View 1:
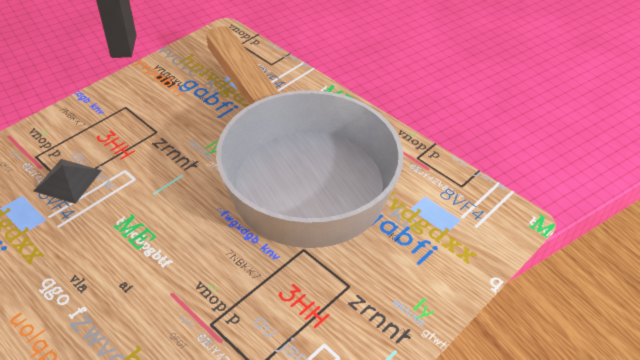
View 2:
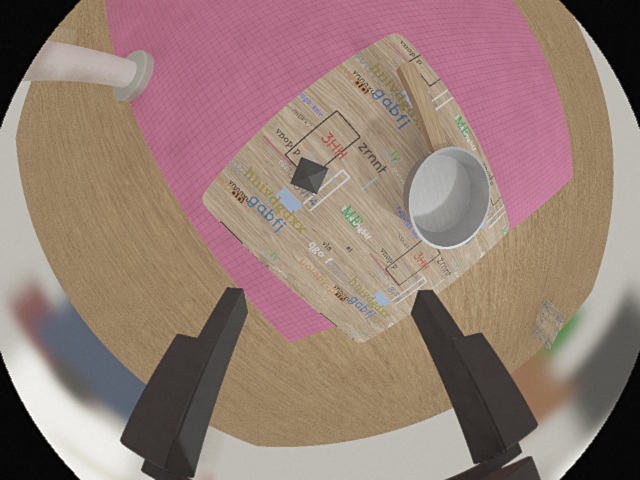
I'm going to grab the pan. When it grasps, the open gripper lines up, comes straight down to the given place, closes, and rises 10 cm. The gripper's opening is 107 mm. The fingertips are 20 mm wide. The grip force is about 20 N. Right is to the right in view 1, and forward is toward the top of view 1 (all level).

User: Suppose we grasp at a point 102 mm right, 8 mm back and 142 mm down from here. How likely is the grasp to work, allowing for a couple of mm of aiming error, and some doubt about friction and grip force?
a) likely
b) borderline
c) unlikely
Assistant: c
